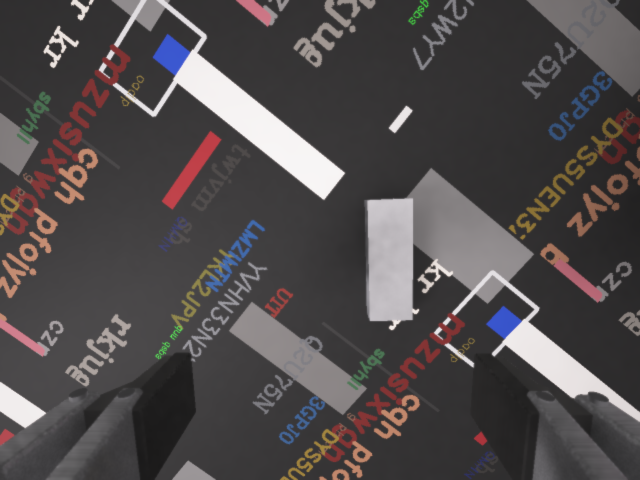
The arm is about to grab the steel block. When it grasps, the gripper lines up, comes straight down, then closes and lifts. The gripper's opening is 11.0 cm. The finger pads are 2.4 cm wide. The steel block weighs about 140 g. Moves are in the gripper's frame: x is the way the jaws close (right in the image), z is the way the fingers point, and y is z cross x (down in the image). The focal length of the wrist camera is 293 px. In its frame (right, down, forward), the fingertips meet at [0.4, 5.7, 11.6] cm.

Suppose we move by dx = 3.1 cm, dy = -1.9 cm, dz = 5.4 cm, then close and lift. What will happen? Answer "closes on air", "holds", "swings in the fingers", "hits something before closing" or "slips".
holds

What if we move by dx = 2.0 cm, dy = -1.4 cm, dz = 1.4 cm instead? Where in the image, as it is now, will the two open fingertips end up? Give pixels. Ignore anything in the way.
[251, 333] and [505, 333]

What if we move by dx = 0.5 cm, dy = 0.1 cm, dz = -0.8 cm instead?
[198, 399] and [497, 401]

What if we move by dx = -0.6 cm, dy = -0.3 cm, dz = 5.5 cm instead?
[225, 318] and [414, 318]

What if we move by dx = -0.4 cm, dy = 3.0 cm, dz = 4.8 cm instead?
[229, 377] and [420, 378]

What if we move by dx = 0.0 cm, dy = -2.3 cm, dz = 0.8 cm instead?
[198, 319] and [465, 318]
